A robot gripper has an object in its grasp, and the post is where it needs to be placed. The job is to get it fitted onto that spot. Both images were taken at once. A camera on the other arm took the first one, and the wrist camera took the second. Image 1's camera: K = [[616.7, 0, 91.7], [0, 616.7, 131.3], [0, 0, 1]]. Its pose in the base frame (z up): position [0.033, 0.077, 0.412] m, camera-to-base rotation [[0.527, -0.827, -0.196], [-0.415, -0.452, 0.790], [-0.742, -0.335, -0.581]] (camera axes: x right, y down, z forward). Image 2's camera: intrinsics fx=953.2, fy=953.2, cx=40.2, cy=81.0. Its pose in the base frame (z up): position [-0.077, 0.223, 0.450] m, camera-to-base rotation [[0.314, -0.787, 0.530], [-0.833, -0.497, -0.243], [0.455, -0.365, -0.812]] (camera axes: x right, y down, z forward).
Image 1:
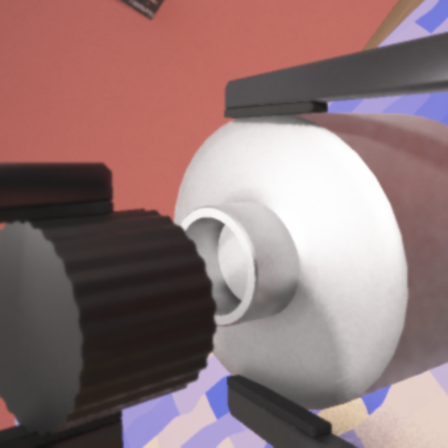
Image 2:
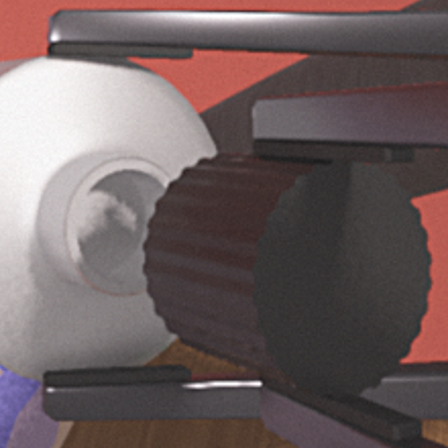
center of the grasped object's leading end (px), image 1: (150, 297)
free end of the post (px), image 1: (211, 265)
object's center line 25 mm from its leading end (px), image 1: (30, 322)
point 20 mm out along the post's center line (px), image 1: (134, 278)
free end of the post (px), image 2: (127, 226)
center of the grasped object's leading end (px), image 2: (227, 253)
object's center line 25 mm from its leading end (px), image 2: (340, 276)
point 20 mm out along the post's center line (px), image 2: (187, 240)
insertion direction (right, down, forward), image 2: [-0.39, 0.03, 0.92]
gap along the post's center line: 21.4 mm
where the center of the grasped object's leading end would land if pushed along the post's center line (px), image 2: (160, 237)
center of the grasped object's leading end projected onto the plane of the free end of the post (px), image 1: (234, 281)
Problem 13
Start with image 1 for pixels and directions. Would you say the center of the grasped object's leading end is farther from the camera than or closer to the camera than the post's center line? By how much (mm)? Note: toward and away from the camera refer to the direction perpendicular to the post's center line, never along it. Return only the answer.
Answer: closer, 5.8 mm
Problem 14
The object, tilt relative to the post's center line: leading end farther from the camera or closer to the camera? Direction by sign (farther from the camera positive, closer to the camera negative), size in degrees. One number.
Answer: 3.2
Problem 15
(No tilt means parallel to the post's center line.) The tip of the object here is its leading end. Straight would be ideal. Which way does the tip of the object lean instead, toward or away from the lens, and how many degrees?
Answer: Away from the lens, 3.2°
